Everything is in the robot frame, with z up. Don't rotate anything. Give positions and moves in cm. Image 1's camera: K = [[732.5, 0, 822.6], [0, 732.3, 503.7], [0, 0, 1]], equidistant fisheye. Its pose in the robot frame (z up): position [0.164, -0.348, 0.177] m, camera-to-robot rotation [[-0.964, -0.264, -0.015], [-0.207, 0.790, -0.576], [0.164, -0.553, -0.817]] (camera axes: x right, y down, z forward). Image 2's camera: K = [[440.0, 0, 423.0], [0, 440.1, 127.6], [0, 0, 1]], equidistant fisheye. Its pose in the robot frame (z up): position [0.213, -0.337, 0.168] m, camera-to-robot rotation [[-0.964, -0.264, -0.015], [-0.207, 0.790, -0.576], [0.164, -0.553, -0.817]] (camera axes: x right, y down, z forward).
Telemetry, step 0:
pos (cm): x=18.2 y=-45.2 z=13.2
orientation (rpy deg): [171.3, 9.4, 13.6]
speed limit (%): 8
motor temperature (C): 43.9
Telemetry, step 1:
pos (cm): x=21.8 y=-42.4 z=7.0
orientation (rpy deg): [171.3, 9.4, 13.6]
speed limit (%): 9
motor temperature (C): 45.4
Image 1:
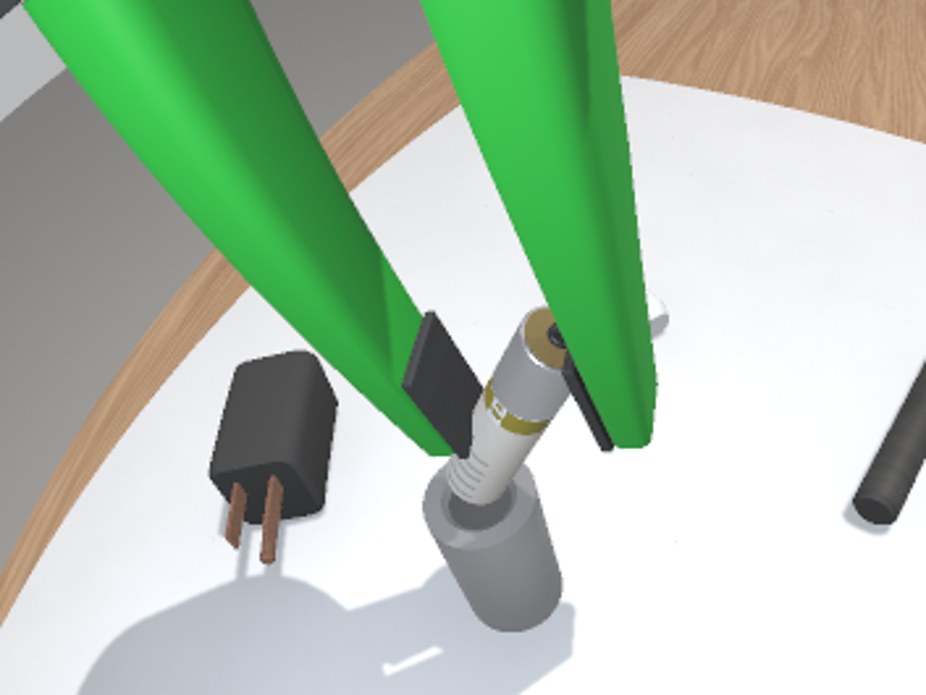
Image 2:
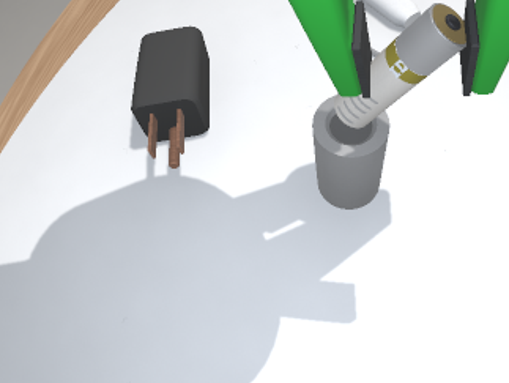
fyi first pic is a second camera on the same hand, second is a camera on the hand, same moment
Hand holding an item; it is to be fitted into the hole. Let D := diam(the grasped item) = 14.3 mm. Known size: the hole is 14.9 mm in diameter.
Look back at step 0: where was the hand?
x=18.2 y=-45.2 z=13.2

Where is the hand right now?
x=21.8 y=-42.4 z=7.0

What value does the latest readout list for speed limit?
9%

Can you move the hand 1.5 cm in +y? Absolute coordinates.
x=21.8 y=-40.9 z=7.0
